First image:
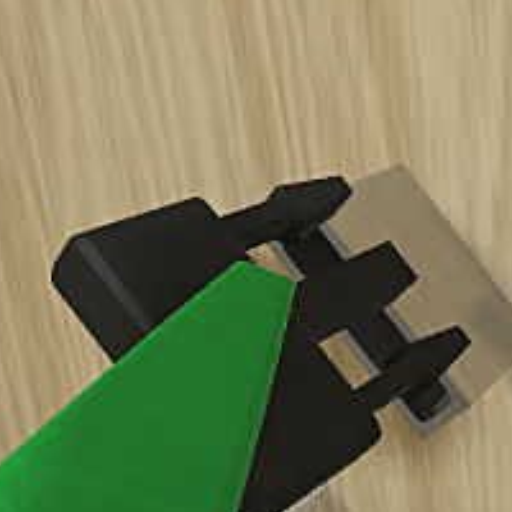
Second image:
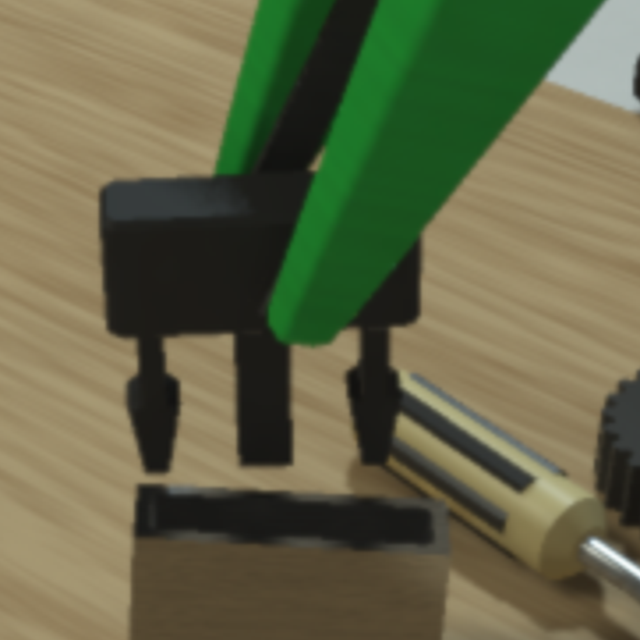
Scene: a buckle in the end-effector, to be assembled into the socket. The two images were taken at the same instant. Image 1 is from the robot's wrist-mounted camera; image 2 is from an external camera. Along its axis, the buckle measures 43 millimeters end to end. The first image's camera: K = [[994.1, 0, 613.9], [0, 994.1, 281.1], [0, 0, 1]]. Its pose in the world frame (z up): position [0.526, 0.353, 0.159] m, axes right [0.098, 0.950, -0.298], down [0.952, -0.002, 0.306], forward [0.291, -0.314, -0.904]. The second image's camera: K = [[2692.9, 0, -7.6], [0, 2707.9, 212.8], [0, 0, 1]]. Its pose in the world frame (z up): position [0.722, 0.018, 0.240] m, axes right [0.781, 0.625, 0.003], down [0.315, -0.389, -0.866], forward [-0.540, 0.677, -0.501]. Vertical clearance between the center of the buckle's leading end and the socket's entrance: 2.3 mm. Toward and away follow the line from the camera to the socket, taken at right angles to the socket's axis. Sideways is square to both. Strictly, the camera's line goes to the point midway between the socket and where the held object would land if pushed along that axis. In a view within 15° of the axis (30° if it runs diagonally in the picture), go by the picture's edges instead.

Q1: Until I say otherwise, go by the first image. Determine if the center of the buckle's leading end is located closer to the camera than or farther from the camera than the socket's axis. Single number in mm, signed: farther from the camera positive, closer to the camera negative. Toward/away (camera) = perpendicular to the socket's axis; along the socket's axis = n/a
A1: -11.2
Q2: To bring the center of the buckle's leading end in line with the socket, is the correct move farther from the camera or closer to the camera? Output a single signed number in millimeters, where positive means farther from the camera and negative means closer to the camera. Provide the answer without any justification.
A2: 11.2
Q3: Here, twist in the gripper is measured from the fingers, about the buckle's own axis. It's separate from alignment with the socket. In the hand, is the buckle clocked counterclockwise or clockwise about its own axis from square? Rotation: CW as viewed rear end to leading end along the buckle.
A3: Clockwise
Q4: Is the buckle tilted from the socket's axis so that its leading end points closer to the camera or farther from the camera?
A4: Closer
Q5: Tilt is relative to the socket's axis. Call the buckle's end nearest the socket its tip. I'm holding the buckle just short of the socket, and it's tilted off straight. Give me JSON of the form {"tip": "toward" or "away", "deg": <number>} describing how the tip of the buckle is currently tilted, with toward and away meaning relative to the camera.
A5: {"tip": "toward", "deg": 8.4}
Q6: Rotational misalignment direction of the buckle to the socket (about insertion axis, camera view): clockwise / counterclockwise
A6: counterclockwise
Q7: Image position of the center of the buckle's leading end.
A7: (393, 270)
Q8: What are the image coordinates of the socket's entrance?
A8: (367, 323)
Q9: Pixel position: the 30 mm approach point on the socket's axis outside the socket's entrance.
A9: (248, 401)
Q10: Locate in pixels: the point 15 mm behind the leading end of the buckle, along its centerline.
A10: (326, 304)
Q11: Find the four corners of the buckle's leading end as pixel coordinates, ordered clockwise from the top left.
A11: (339, 173), (472, 342), (445, 365), (316, 201)
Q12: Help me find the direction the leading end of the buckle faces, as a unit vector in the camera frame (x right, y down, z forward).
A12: [0.44, -0.32, 0.84]
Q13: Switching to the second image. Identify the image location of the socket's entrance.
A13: (290, 518)
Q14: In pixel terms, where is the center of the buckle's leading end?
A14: (264, 451)
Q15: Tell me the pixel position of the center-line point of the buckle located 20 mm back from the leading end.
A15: (262, 337)
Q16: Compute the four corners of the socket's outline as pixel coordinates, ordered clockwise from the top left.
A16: (150, 492), (432, 507), (435, 545), (147, 529)
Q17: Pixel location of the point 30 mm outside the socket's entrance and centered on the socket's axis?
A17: (304, 323)
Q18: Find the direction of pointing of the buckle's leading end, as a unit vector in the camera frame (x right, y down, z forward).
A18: [0.08, 0.79, 0.61]
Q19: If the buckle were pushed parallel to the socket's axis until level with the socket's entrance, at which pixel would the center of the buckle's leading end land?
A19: (263, 465)
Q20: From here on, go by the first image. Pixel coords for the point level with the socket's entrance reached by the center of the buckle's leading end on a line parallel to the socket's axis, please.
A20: (400, 266)
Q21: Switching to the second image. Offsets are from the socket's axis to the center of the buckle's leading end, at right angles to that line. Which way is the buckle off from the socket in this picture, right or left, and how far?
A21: Left, 4.1 mm
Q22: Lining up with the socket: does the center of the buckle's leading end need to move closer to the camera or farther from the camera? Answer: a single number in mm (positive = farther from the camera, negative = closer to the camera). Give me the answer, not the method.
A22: -11.5
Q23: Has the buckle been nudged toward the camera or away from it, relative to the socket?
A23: Away from it
